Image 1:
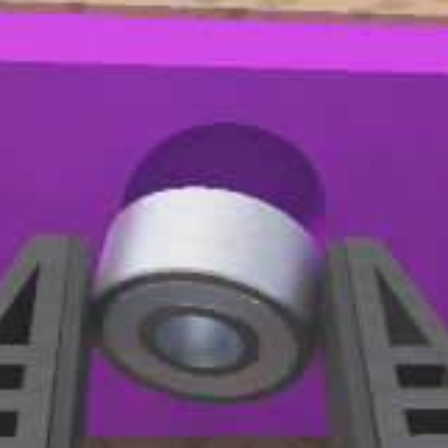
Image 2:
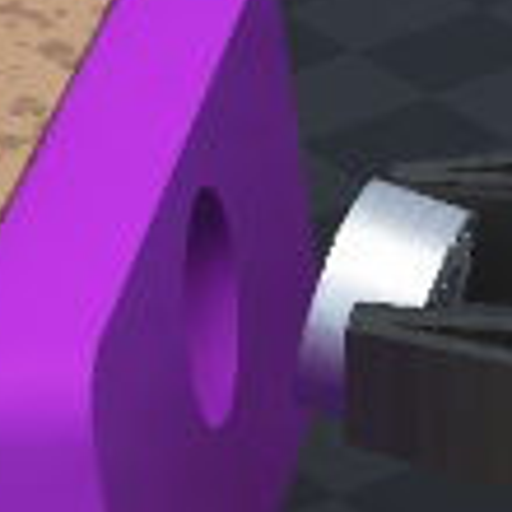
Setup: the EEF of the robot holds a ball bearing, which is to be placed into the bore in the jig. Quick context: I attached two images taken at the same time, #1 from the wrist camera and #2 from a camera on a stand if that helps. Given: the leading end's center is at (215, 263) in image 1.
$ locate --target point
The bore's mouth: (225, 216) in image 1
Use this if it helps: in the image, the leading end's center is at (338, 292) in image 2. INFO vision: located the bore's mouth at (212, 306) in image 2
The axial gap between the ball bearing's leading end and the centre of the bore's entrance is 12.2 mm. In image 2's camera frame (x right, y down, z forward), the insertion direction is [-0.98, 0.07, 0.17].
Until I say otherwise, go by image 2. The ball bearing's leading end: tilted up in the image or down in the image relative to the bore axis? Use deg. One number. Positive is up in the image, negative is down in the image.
22
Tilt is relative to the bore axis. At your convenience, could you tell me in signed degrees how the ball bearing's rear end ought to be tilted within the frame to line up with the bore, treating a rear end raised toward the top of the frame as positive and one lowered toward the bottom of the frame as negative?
+22°
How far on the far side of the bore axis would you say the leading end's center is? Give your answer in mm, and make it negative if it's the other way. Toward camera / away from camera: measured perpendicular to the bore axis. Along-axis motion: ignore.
-2.0
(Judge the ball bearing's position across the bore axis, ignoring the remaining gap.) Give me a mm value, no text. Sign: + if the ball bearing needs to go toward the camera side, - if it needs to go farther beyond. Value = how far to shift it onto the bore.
-2.0
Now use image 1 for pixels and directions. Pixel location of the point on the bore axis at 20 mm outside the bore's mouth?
(232, 321)
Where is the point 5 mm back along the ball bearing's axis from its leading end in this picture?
(207, 303)
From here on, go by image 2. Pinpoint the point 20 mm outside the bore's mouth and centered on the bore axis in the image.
(425, 296)
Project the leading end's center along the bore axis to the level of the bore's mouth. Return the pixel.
(207, 298)
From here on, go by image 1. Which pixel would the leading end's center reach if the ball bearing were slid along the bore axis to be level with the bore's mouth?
(212, 203)
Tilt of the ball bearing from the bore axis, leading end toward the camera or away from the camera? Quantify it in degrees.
Toward, 19°
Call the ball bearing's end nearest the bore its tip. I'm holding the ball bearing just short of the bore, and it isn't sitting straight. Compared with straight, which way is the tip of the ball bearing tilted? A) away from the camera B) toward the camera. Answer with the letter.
B
